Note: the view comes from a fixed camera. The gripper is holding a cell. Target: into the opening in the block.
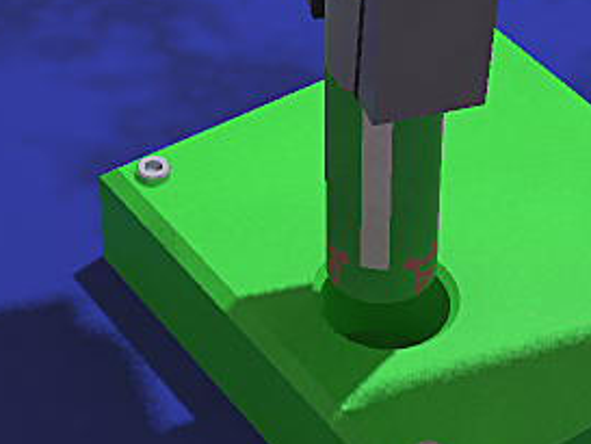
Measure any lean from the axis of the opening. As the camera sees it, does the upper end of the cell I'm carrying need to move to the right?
Yes
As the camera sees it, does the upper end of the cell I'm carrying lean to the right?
No
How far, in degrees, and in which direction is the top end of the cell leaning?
3° to the left
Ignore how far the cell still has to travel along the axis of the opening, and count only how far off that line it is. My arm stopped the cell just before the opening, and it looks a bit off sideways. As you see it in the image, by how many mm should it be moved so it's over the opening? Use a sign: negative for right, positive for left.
-1 mm
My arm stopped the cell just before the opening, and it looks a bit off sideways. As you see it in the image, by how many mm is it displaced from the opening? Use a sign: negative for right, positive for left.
+1 mm
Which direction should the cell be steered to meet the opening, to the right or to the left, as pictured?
It should be steered to the right.
